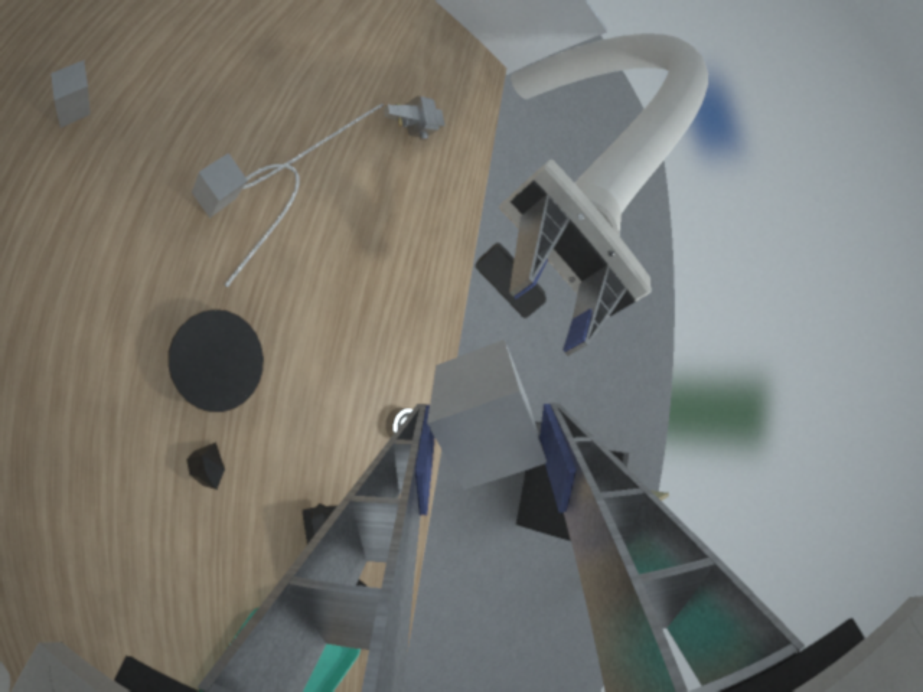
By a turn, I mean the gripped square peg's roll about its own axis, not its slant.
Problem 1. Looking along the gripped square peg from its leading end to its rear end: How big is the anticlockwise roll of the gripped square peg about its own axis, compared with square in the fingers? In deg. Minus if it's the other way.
-22

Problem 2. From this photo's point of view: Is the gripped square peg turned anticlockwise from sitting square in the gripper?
Yes

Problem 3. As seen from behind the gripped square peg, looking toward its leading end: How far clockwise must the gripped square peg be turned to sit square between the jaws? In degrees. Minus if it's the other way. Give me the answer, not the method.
22
